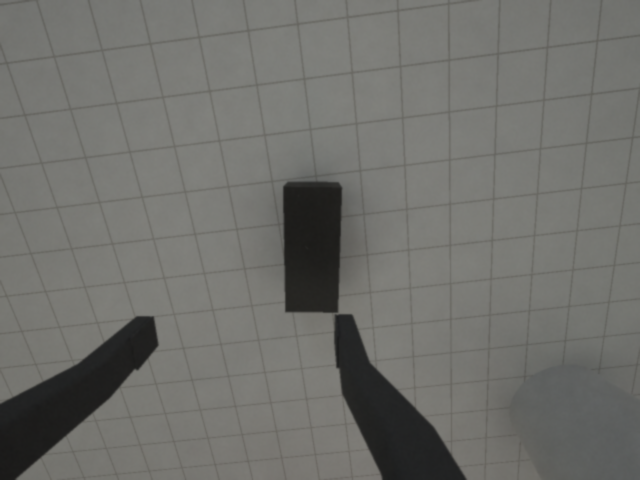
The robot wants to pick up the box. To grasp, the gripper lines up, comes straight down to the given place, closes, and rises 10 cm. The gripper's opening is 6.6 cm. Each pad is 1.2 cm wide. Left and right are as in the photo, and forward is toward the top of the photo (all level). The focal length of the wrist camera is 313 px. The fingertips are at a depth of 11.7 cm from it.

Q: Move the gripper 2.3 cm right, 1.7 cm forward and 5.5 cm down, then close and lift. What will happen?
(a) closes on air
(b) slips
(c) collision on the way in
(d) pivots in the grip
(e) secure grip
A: e

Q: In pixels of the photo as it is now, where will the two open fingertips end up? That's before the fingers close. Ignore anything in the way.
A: (248, 245) and (373, 244)

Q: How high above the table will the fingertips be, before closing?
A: 0.5 cm

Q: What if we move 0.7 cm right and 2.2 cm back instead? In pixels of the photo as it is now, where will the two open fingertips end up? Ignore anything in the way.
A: (183, 381) and (352, 379)

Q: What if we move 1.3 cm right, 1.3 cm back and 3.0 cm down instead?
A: (218, 320) and (357, 319)

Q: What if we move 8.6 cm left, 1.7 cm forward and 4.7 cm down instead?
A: (24, 250) and (157, 249)

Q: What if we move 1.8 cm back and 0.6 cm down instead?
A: (169, 363) and (332, 361)

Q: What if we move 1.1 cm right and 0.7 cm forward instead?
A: (183, 313) and (363, 311)

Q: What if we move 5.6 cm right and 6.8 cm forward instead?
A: (305, 140) and (514, 138)

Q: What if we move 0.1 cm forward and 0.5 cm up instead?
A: (149, 335) and (334, 333)
